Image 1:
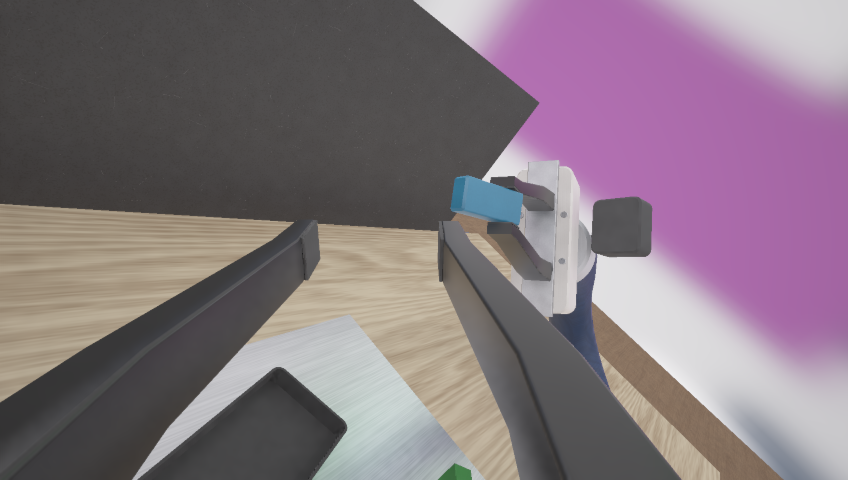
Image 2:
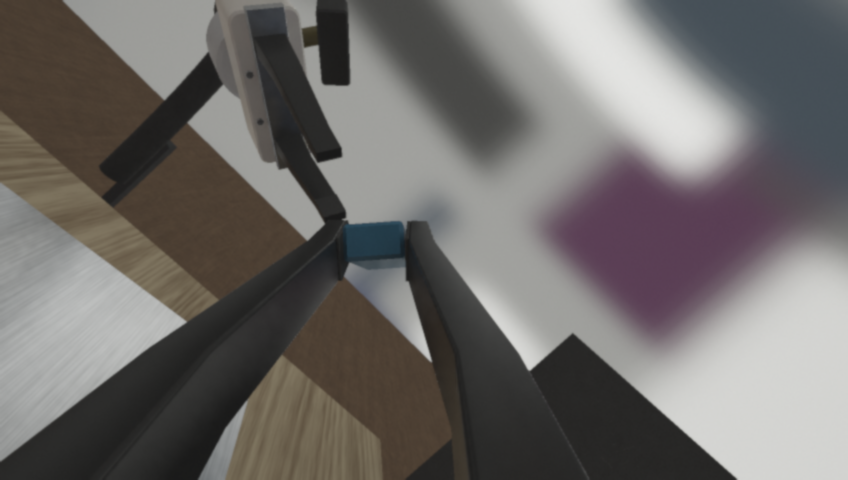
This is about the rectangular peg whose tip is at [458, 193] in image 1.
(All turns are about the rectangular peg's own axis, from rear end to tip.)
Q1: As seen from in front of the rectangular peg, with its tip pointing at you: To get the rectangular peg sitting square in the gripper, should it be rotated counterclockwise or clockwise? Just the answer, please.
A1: counterclockwise
